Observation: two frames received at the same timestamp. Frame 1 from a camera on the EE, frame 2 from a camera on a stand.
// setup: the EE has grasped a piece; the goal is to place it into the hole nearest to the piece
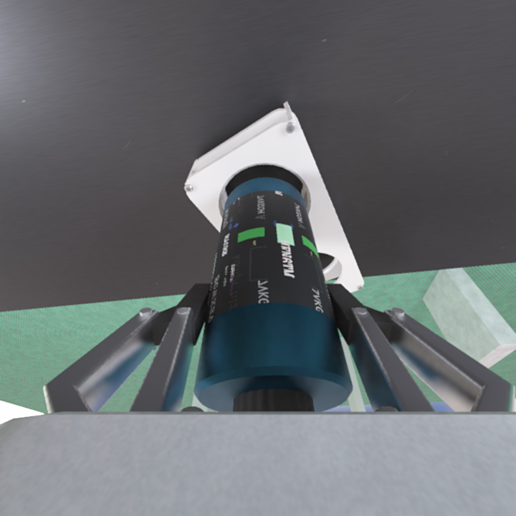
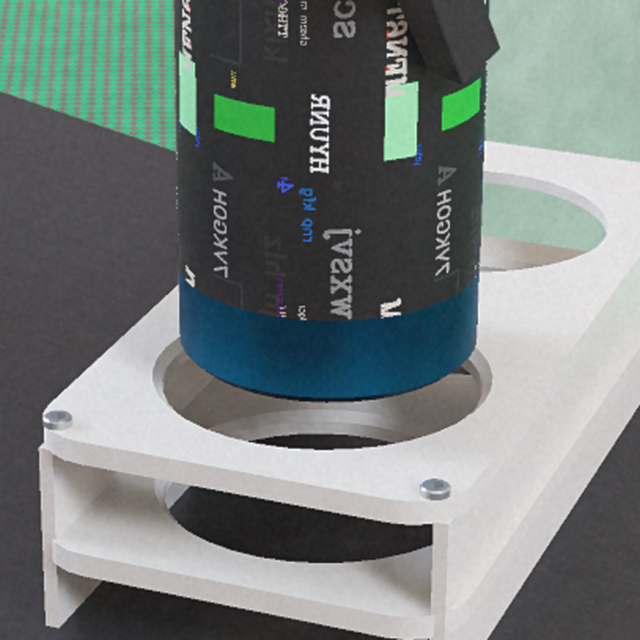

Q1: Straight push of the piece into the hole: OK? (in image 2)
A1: Yes. It's lined up and straight, so push it straight in.
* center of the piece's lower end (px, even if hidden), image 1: (264, 214)
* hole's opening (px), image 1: (264, 207)
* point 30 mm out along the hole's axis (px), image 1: (265, 232)
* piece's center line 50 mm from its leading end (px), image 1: (266, 262)
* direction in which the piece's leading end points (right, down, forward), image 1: [-0.01, -0.71, 0.70]
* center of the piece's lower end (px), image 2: (328, 342)
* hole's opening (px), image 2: (322, 373)
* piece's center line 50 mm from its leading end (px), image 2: (330, 112)
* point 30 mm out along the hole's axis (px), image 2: (324, 238)
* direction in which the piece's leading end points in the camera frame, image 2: [0.00, 0.89, 0.46]
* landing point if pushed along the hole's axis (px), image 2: (327, 371)
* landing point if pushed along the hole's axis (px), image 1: (264, 209)
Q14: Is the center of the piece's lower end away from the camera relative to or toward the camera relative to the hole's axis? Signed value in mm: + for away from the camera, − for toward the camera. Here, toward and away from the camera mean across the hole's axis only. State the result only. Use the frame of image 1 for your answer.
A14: 1
